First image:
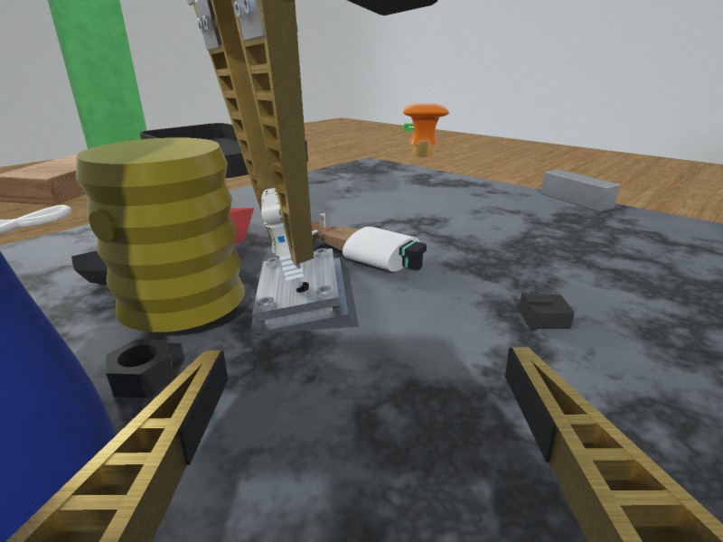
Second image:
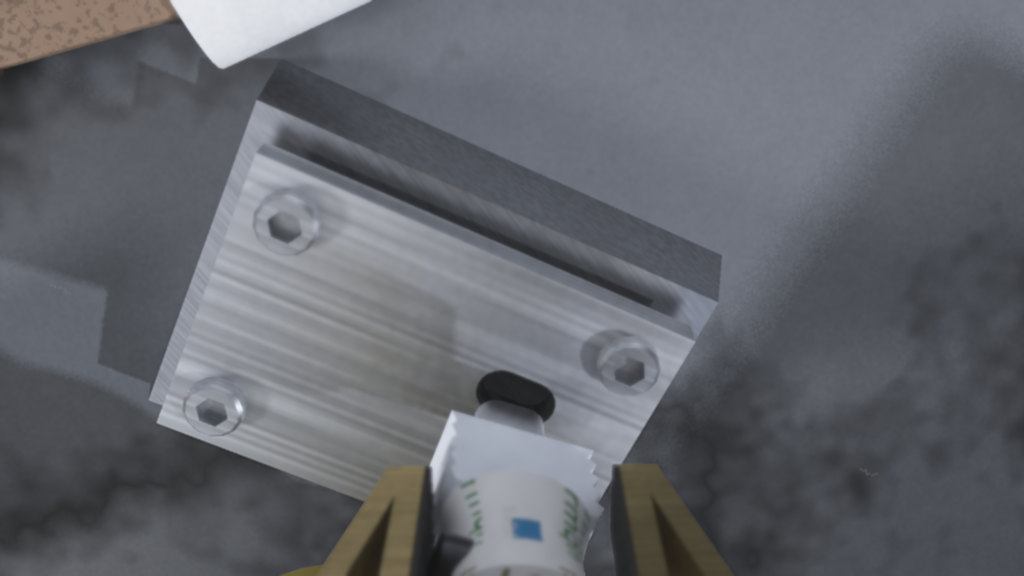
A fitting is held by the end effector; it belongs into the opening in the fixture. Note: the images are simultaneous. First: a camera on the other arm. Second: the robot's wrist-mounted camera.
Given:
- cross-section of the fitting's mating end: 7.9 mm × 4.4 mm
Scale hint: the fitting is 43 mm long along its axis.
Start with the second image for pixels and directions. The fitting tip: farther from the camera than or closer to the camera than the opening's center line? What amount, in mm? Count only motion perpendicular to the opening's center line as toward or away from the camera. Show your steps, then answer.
The second image: leading end at [508, 420], opening at [515, 398]
The first image: leading end at [297, 283], opening at [302, 287]
Let g be the gap along the axis, d the offset away from the second image's camera, and s the offset to the right in the second image
s ≈ -0.7 mm
In the second image it looks 2.4 mm out along the axis: 0.51 g + 0.86 d + 0.01 s = 2.4
In the first image it looks 2.0 mm out along the axis: 0.89 g - 0.13 d - 0.44 s = 2.0
Solving: g = 2.1 mm, d = 1.5 mm
Answer: 1.5 mm farther
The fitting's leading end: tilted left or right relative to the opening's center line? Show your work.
Leading end at [508, 420]
20 mm back along its center line: [516, 539]
If it were straight, that would be at [505, 533]
The difference has a component of 11.5 px right
At about 10.62 px/mm, that's 11.5 / 10.62 = 1.1 mm
Its rear end leans asin(1.1 / 20) = 3° that way, so its leading end points left
Answer: Left
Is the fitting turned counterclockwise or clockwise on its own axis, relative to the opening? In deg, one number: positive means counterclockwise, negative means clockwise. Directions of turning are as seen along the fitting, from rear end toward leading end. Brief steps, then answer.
Across its leading end, its midline runs from [475, 410] to [541, 429]
Matched to the opening, that would run from [476, 408] to [540, 431]
So it's rolled about 5° counterclockwise
Answer: 5
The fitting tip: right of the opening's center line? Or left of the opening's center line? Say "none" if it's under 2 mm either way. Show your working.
Leading end at [508, 420], opening at [515, 398]
Gap along the axis ≈ 2.1 mm
Pushed straight in, it lands at [509, 410]
Its miss has a component of 6.3 px left
Scale that way ≈ 8.81 px/mm
Offset = 6.3 / 8.81 = 0.7 mm
Answer: none
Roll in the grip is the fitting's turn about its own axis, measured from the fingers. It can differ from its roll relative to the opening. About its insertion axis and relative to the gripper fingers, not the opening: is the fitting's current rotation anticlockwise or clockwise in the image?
clockwise
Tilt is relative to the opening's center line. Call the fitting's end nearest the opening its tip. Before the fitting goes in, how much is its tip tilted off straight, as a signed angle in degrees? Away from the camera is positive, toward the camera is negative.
-2°
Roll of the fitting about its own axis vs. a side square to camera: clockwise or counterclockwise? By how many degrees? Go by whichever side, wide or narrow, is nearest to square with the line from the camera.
23° clockwise
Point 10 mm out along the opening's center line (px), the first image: [297, 266]
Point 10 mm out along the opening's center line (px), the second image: [514, 447]
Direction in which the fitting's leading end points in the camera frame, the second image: [-0.04, -0.44, 0.90]
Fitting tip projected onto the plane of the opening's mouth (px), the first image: [298, 287]
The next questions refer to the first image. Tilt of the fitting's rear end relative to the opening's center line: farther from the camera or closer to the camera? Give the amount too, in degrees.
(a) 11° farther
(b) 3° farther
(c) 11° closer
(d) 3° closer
d
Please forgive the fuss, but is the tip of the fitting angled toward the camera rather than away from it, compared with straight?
No
